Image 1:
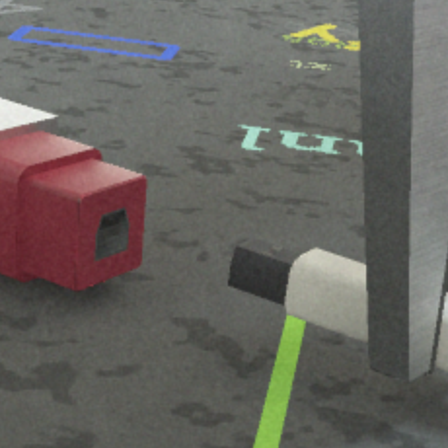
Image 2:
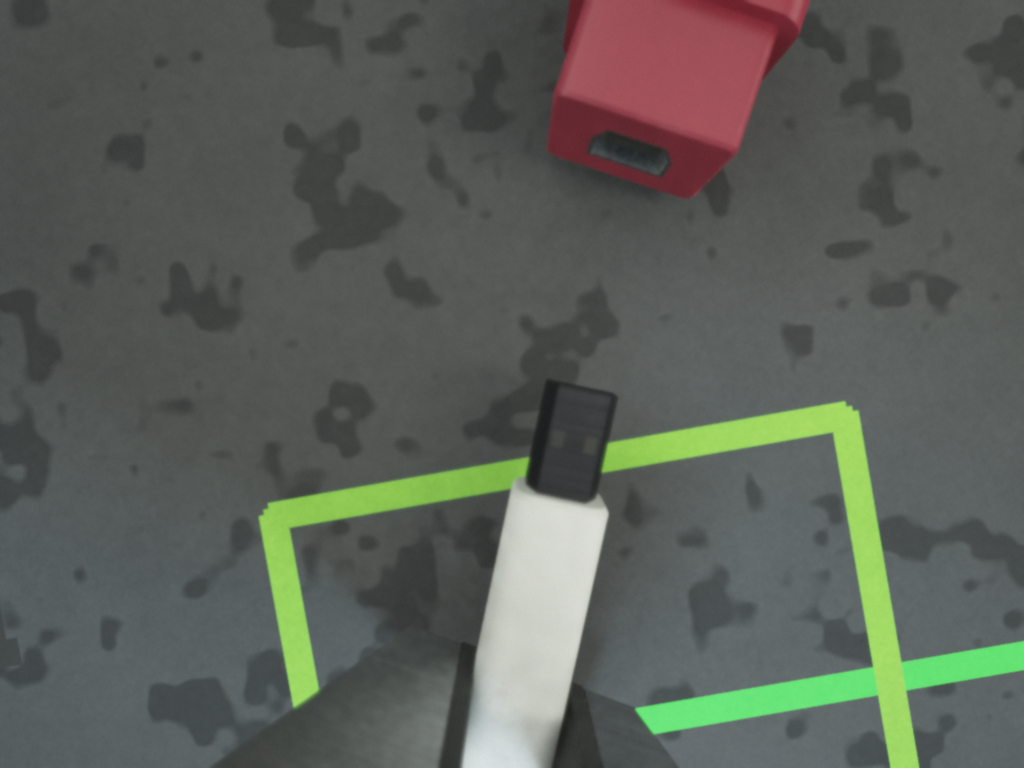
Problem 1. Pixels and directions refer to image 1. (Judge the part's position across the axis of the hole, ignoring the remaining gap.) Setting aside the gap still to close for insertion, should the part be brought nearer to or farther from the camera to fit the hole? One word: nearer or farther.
nearer

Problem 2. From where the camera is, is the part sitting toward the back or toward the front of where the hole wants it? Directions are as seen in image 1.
back

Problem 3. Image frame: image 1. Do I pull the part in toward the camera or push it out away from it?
Pull it in toward the camera, 1.9 mm.

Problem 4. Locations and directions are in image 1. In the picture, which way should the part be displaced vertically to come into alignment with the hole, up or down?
Down

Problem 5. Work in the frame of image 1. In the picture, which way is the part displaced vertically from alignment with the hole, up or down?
Up

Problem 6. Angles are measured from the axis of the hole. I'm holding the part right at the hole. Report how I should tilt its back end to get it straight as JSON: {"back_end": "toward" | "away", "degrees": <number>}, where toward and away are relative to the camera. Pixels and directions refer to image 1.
{"back_end": "toward", "degrees": 7}

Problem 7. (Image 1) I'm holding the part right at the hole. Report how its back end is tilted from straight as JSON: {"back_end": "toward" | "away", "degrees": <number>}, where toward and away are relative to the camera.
{"back_end": "away", "degrees": 7}

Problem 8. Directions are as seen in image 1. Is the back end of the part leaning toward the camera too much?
No
